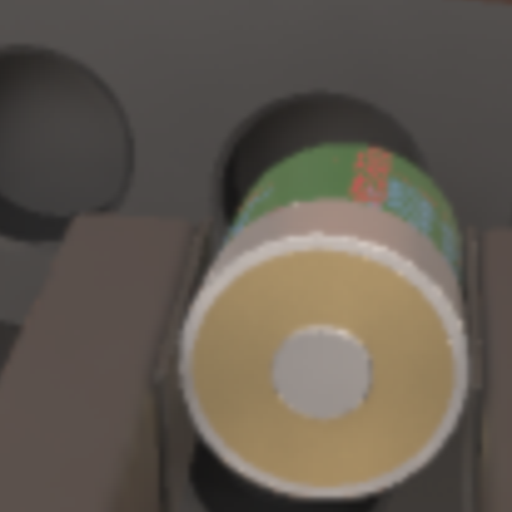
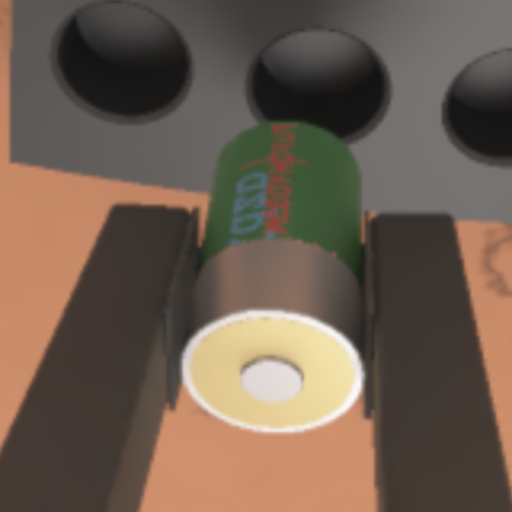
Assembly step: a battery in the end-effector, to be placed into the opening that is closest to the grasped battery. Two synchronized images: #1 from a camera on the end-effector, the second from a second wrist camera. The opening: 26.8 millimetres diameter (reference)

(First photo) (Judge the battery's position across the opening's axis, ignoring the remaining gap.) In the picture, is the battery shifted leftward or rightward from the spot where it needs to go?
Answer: It's shifted rightward.
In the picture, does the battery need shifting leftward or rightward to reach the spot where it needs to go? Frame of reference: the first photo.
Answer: It needs shifting leftward.
